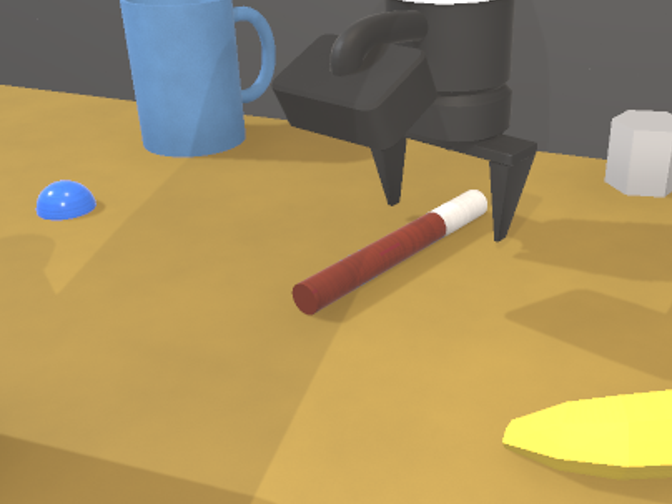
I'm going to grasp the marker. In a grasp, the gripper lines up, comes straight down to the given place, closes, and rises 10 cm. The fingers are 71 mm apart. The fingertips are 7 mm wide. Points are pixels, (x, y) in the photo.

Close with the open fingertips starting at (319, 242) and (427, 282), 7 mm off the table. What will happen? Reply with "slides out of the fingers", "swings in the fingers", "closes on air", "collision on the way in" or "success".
success
